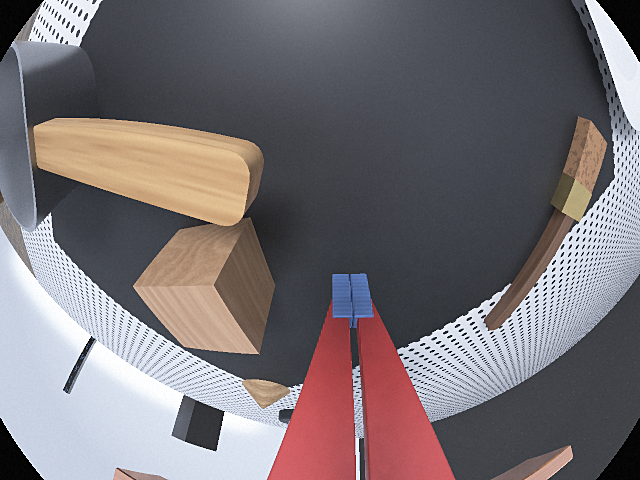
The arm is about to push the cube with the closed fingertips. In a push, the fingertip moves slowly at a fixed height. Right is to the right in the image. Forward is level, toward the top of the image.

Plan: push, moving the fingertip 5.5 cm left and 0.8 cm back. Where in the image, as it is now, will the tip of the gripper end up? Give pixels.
(239, 287)

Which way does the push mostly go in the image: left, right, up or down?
left

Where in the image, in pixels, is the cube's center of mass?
(211, 287)

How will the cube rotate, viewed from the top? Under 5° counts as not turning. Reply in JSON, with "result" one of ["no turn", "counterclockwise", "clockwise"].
{"result": "no turn"}

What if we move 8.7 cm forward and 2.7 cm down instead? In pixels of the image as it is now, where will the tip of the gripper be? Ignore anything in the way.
(354, 77)
